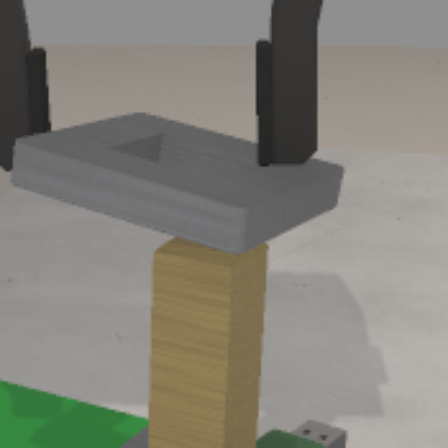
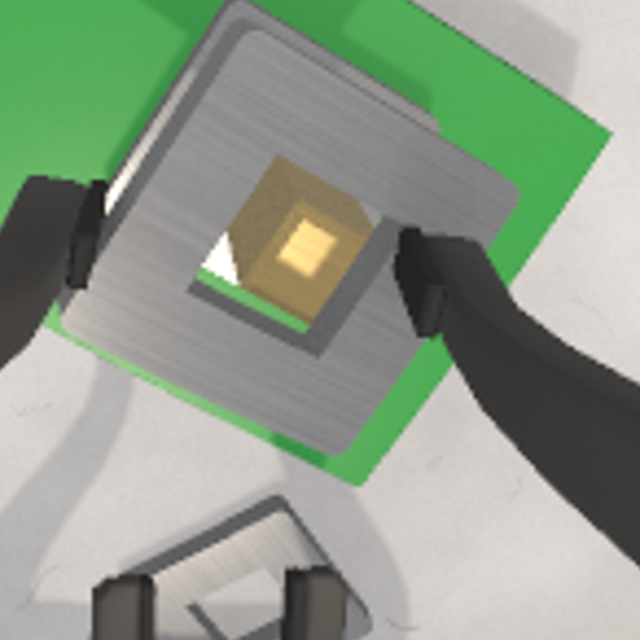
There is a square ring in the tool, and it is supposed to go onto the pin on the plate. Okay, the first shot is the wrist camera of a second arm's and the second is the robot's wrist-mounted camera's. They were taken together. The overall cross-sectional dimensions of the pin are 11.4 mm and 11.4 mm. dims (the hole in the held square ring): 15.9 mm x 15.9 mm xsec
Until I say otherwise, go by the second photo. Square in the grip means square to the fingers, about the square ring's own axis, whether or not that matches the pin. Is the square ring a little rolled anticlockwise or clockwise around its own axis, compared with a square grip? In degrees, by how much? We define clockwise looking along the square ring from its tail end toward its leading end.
clockwise, 24°

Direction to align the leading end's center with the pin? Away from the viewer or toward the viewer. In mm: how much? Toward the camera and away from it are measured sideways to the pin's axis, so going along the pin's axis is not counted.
away, 6.8 mm

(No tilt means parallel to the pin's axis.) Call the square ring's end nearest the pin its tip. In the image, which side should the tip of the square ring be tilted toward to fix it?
Right

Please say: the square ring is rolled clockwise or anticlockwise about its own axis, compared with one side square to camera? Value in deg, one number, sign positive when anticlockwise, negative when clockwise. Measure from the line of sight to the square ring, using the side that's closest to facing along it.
25

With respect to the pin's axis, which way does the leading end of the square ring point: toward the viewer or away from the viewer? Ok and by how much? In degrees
toward, 4°
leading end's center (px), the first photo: (179, 195)
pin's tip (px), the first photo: (211, 239)
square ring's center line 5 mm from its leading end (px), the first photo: (185, 160)
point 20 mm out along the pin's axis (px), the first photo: (218, 88)
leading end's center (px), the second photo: (283, 238)
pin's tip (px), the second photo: (315, 273)
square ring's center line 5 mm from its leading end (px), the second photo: (296, 257)
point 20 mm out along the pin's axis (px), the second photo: (347, 356)
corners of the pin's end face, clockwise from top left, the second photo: (303, 219), (372, 259), (326, 325), (256, 287)
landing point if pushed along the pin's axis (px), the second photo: (278, 223)
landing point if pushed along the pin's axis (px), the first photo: (178, 226)
